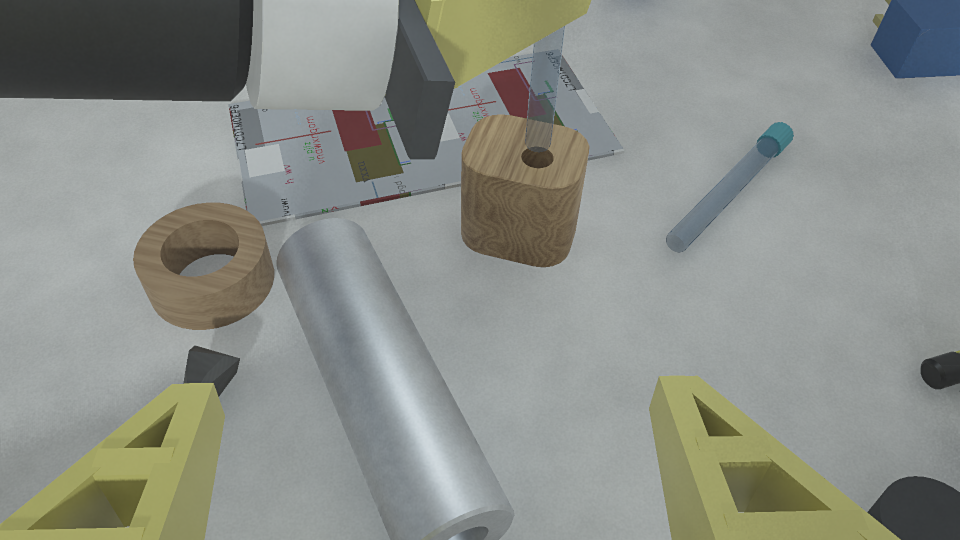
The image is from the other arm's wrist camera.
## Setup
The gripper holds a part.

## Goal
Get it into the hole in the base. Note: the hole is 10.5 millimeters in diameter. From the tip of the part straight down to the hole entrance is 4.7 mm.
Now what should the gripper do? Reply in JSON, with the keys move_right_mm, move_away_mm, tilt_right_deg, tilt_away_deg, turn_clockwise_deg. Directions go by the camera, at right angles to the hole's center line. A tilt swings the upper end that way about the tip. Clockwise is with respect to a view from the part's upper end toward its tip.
{"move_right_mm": 0.3, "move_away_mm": -0.7, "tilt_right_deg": 0, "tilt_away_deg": 0, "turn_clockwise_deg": 0}
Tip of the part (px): (537, 144)
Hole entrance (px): (537, 157)
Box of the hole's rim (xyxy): [521, 146, 553, 168]
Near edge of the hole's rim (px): (536, 168)
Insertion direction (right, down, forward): [-0.02, 0.65, 0.76]
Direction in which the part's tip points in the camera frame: [-0.02, 0.65, 0.76]
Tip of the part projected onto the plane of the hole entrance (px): (536, 155)
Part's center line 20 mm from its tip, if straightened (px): (543, 92)
